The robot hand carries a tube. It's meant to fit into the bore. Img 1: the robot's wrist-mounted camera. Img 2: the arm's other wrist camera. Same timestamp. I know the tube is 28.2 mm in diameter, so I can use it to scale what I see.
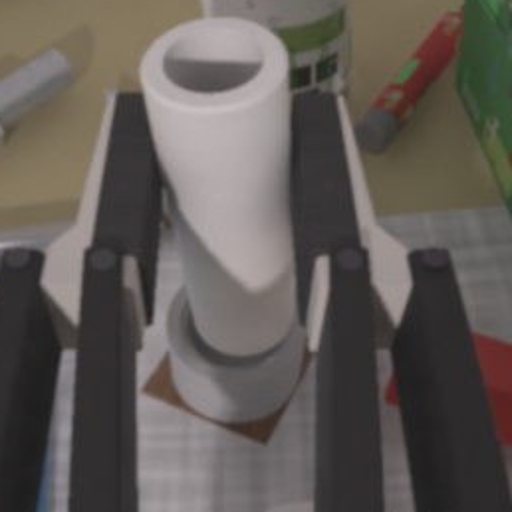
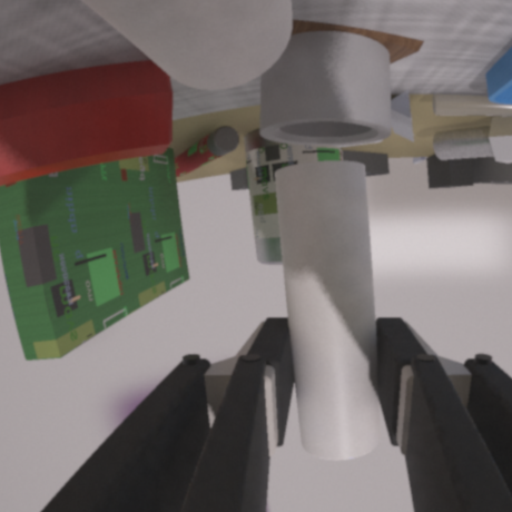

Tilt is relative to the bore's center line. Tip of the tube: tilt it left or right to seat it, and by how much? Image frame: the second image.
Right by 5°
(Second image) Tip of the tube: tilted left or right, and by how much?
Left by 5°
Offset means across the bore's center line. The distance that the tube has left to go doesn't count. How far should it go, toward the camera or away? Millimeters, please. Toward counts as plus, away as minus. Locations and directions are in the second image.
-4.8 mm
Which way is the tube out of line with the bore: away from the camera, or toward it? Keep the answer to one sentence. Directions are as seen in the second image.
It is out of line toward the camera.
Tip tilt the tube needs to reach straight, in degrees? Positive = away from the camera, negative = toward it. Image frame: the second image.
-2°
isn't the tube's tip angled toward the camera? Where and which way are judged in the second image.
no
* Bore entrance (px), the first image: (236, 321)
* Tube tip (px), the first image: (243, 311)
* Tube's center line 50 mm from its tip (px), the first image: (230, 201)
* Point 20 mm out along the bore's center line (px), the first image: (237, 283)
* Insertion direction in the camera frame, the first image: [0.00, 0.73, 0.68]
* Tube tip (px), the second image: (319, 169)
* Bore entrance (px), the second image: (325, 133)
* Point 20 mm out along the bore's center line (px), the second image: (325, 192)
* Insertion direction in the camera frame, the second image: [0.00, -0.96, -0.28]
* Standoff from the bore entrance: 12.8 mm
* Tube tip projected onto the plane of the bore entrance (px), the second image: (319, 130)
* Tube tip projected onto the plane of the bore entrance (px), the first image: (242, 334)
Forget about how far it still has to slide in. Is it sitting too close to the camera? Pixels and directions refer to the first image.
Yes
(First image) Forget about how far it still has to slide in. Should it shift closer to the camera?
No
